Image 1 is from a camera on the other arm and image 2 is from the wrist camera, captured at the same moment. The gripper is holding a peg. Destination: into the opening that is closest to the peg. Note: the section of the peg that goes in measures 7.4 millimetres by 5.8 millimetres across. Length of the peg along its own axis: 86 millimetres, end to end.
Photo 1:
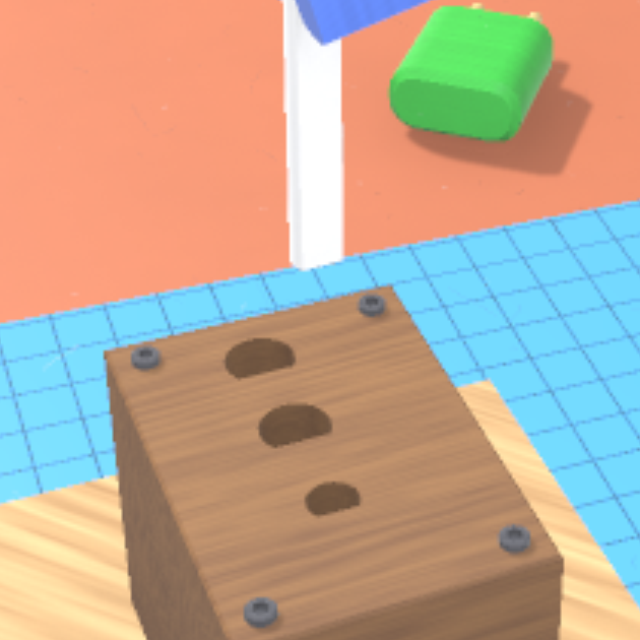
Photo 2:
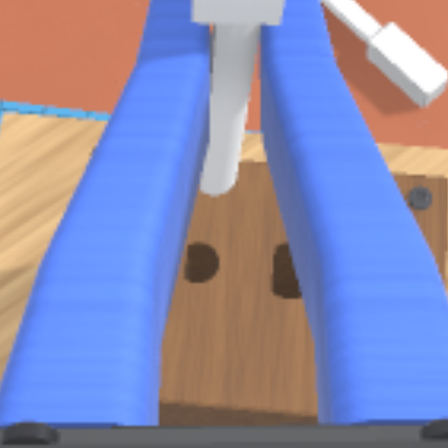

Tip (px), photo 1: x=316, y=260
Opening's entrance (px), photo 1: x=333, y=500
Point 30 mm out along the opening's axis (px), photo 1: x=328, y=341
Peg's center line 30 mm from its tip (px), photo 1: x=313, y=65
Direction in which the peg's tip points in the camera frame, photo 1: [-0.07, 0.85, 0.52]
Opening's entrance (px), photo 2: x=197, y=262
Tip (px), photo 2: x=213, y=174
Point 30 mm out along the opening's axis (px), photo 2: x=193, y=201
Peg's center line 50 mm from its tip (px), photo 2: x=231, y=26
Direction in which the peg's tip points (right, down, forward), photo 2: [-0.07, 0.45, 0.89]
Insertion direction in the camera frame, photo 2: [-0.01, 0.49, 0.87]
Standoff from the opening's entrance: 0.042 m
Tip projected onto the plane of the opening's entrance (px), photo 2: x=217, y=263
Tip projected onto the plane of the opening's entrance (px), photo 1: x=324, y=484
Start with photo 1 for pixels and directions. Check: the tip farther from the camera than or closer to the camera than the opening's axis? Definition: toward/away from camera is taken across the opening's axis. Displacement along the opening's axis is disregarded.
Farther
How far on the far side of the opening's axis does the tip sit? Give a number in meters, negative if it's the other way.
0.003
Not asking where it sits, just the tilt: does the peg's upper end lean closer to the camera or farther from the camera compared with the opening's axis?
Farther
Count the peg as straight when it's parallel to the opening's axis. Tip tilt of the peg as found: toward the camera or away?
As found, the tip is tilted 3.9° toward the camera.
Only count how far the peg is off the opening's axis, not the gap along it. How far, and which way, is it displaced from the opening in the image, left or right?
1 mm left
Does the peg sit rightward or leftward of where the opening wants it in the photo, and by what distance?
Leftward, 1 mm
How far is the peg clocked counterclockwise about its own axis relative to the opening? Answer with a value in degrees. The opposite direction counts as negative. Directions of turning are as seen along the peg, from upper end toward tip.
5.7
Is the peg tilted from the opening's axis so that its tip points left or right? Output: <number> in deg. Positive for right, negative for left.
-0.7
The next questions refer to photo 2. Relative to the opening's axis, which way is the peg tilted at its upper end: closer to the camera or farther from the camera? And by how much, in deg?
Closer, 2.4°
